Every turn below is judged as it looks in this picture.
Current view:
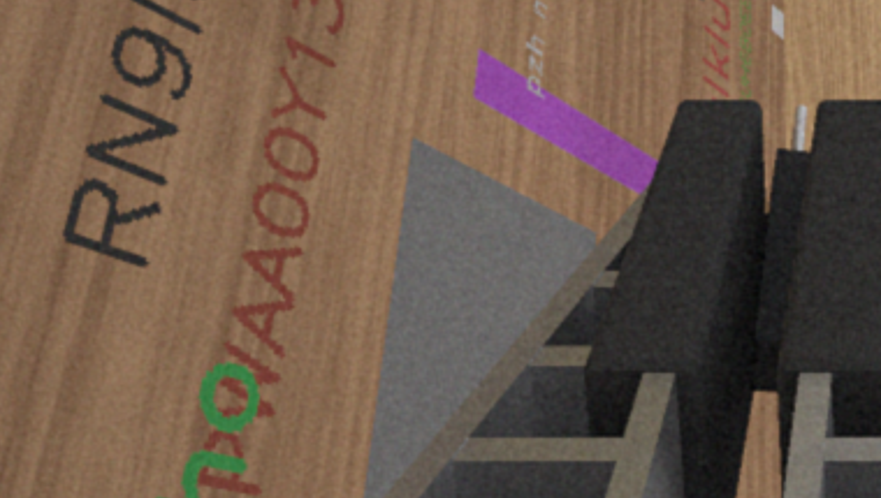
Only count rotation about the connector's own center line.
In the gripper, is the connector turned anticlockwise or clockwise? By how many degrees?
Clockwise, 9.2°
